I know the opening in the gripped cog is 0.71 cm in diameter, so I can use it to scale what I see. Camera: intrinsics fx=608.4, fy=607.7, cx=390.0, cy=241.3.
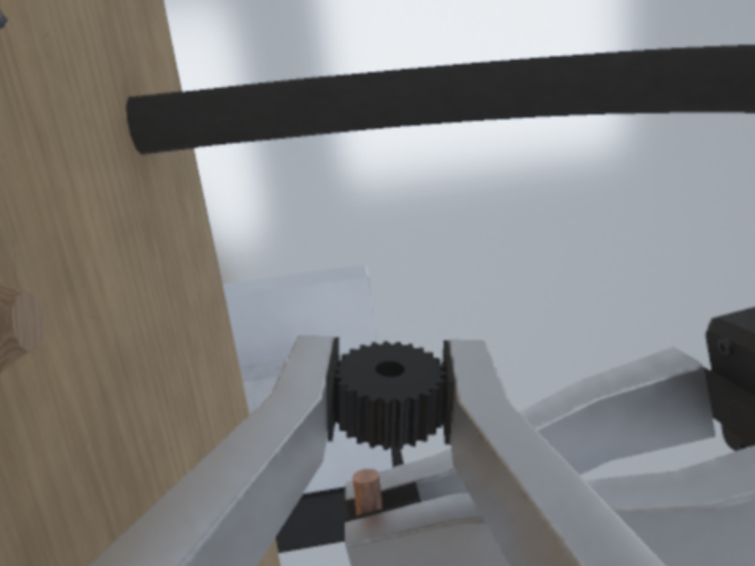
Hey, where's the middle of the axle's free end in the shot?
(365, 475)
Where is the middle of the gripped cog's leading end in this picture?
(388, 413)
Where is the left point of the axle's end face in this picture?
(352, 477)
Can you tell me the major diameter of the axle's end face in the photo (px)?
27
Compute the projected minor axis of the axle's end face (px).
14
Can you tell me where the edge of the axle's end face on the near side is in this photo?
(366, 482)
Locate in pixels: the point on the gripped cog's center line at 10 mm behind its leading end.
(389, 378)
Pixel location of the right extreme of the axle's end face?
(379, 473)
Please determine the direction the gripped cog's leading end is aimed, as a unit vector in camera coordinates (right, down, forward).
[-0.02, 0.94, 0.35]
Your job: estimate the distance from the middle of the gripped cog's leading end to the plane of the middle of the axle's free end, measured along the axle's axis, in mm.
14.9
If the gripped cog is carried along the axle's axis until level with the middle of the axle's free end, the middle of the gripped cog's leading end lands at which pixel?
(395, 470)
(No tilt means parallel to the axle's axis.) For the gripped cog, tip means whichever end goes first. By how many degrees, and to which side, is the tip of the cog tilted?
6° to the left
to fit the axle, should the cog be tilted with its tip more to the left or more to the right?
right
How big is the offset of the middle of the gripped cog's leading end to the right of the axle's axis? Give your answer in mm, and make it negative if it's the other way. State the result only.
7.3
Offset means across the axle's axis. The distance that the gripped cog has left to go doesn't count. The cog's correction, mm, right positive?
-7.3 mm
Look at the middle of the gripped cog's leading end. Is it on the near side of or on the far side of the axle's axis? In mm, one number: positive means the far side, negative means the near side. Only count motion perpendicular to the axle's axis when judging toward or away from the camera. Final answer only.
0.5
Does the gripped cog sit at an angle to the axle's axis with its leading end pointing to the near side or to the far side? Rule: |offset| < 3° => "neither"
Far side
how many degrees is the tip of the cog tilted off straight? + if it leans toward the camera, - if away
-12°
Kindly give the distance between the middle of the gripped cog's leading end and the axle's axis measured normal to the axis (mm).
7.3
